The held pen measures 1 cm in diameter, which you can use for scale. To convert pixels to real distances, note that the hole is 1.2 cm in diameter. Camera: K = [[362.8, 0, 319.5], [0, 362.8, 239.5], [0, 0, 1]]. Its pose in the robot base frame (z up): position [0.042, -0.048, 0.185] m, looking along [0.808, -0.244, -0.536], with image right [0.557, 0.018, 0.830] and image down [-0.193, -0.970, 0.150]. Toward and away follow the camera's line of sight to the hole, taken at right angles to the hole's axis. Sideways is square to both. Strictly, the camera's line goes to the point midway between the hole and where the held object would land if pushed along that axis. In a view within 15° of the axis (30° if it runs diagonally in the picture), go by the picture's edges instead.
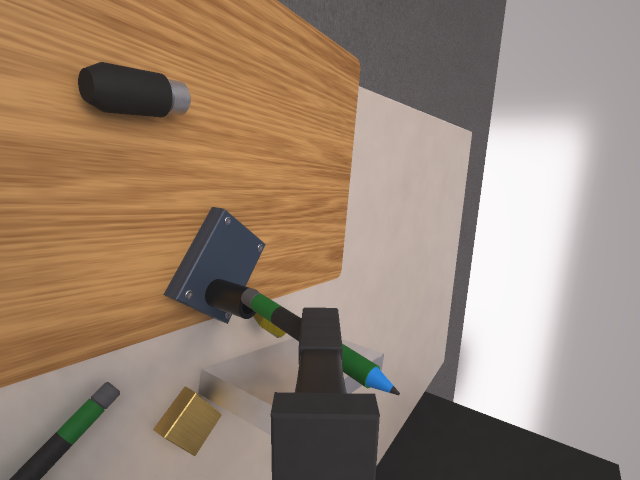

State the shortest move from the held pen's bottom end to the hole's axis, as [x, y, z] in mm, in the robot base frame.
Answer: [4.0, -7.3, 0.0]
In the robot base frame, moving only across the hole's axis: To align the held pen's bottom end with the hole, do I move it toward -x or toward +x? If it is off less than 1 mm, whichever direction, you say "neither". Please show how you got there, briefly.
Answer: Move toward the bottom of the picture ≈ 4.1 mm, along [-0.52, -0.85, 0.00]
Move away from the viewer ≈ 7.2 mm, along [0.85, -0.52, 0.00]
x: 4.1 × -0.52 + 7.2 × 0.85 = 4.0 mm
Answer: +x
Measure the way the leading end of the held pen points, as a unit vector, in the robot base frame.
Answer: [0.20, 0.08, -0.98]
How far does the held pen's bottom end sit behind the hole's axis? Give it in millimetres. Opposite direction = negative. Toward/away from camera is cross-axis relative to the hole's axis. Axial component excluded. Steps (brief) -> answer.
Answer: Leading end at (247, 295), hole at (250, 304)
Gap along the axis ≈ 2.4 mm
Pushed straight in, it lands at (244, 294)
Its miss has a component of 8.2 px toward the viewer
Scale that way ≈ 1.14 px/mm
Offset = 8.2 / 1.14 = 7.2 mm
Answer: -7.2
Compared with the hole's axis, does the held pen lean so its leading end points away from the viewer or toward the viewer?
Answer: Away
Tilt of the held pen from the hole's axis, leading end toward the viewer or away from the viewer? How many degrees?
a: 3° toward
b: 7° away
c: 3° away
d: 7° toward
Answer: b
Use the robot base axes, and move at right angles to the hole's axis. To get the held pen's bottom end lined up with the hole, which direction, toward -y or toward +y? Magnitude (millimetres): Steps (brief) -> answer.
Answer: Move toward the bottom of the picture ≈ 4.1 mm, along [-0.52, -0.85, 0.00]
Move away from the viewer ≈ 7.2 mm, along [0.85, -0.52, 0.00]
y: 4.1 × -0.85 + 7.2 × -0.52 = -7.2 mm
Answer: 7.2 mm -y
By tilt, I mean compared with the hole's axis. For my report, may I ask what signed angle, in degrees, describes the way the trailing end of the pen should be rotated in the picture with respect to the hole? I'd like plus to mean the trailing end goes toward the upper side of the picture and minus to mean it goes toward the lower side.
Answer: +10°
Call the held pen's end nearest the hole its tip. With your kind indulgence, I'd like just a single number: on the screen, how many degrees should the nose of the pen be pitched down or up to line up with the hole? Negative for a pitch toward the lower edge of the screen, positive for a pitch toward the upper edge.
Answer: -10°
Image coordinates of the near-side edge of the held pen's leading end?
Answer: (242, 293)
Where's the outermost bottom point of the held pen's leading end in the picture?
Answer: (244, 302)
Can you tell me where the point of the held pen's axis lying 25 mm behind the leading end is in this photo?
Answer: (274, 313)
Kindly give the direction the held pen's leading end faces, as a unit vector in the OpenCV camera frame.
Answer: [-0.70, -0.27, 0.66]
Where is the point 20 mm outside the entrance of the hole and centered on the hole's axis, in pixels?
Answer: (276, 312)
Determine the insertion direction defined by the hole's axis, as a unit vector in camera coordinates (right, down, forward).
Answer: [-0.83, -0.15, 0.54]
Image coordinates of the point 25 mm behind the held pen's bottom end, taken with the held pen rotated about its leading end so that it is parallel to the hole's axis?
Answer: (281, 306)
